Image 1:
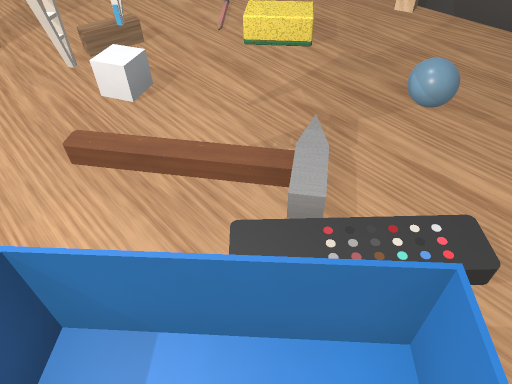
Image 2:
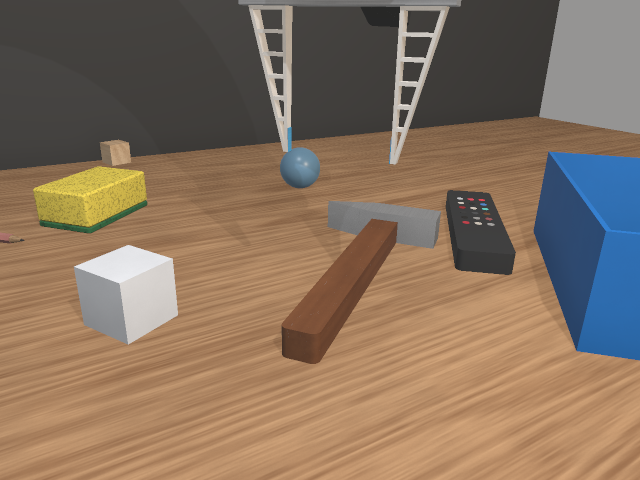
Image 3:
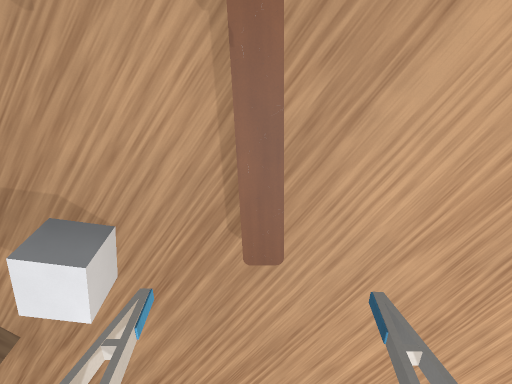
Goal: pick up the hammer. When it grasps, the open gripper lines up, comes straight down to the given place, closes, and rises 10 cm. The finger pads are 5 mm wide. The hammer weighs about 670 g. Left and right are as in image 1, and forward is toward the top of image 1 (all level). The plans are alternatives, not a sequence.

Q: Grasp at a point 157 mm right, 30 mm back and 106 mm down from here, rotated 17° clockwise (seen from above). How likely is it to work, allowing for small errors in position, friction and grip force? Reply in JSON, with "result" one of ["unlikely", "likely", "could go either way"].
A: {"result": "unlikely"}

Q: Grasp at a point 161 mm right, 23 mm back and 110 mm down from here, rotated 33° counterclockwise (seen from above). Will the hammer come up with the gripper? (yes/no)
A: no

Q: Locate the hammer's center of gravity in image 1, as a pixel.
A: (294, 168)
